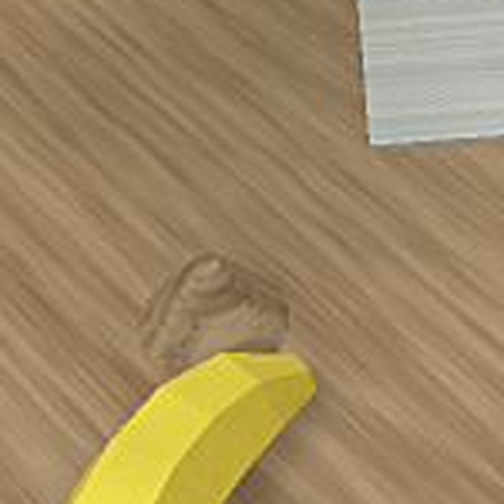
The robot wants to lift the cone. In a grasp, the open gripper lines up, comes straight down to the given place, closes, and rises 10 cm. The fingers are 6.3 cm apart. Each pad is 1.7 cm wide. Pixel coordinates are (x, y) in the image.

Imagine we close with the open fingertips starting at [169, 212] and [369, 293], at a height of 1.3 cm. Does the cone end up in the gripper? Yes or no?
No
